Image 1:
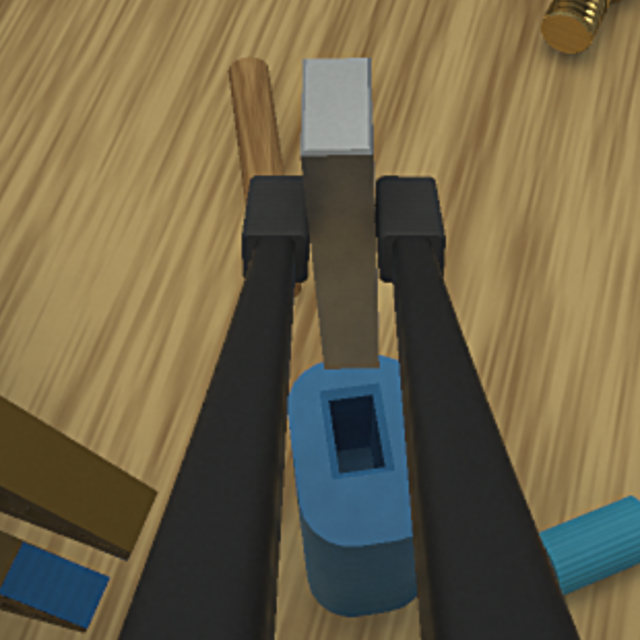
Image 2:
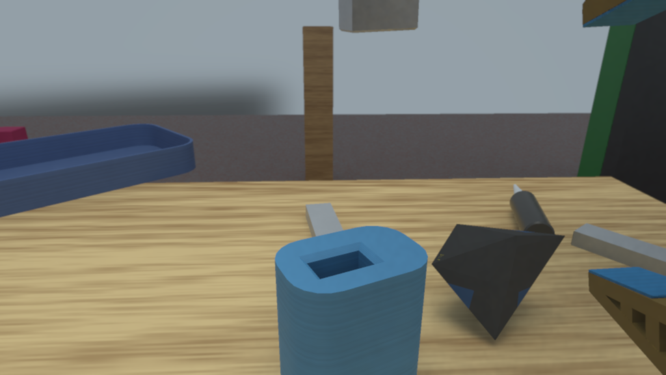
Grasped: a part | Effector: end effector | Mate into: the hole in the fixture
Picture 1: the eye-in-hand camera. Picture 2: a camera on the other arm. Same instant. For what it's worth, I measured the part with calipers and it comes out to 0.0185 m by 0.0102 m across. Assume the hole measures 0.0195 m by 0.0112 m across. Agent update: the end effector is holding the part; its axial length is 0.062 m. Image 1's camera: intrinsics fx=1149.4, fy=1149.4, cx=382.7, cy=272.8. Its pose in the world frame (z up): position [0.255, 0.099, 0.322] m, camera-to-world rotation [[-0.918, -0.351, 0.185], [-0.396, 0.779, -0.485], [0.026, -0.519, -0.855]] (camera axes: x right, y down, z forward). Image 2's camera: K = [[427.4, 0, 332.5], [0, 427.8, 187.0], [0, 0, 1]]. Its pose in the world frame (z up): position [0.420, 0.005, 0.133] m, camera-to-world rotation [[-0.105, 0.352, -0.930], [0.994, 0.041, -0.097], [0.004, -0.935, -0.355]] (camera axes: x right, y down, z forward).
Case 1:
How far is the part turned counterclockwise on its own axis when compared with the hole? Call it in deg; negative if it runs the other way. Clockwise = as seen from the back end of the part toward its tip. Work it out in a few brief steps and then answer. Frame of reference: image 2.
Across its tip, its midline runs from (347, 32) to (406, 29)
Matched to the hole, that would run from (349, 32) to (404, 28)
So it's rolled about 8° clockwise
So: -8
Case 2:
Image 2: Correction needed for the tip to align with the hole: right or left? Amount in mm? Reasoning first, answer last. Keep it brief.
Tip at (377, 30), hole at (341, 259)
Gap along the axis ≈ 69.4 mm
Pushed straight in, it lands at (369, 256)
Its miss has a component of 27.7 px right
Scale that way ≈ 3.08 px/mm
Offset = 27.7 / 3.08 = 9.0 mm
So: 9.0 mm left
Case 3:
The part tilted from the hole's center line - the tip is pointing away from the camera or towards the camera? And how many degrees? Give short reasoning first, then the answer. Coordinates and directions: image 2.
If it were straight, the part would be seen about 89° from end-on
It's seen about 86° from end-on
Its back end leans 89 - 86 = 3° towards the camera, so its tip points away from the camera
So: 3° away
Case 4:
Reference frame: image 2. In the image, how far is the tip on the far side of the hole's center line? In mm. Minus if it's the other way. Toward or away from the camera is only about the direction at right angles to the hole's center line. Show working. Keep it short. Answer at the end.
Image 2: tip at (377, 30), hole at (341, 259)
Image 1: tip at (351, 327), hole at (356, 430)
Let g be the gap along the axis, d the offset away from image 2's camera, and s the offset to the right in image 2
s ≈ 9.0 mm
In image 2 it looks 60.8 mm out along the axis: 0.86 g + 0.5 d - 0.02 s = 60.8
In image 1 it looks -1.2 mm across the axis (right is positive): 0.94 d - 0.35 s = -1.2
Solving: g = 69.7 mm, d = 2.1 mm
So: 2.1
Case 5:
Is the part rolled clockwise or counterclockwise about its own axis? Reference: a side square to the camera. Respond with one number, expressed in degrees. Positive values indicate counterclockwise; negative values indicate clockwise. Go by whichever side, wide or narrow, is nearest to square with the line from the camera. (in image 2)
24
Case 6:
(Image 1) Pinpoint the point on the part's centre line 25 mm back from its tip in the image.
(346, 251)
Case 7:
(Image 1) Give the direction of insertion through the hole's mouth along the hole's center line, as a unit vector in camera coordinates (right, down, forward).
[-0.03, 0.52, 0.85]
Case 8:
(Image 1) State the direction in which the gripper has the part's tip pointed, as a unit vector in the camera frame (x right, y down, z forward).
[0.01, 0.56, 0.83]
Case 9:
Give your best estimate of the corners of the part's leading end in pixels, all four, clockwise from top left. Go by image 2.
(341, 31), (399, 28), (414, 29), (353, 32)
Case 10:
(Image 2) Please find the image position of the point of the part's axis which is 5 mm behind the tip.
(378, 10)
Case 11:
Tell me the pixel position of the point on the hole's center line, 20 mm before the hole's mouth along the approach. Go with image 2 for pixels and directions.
(341, 202)
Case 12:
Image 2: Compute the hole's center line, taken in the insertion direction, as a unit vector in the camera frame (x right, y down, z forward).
[0.00, 0.93, 0.35]
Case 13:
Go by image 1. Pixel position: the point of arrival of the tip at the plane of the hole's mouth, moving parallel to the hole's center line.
(350, 465)
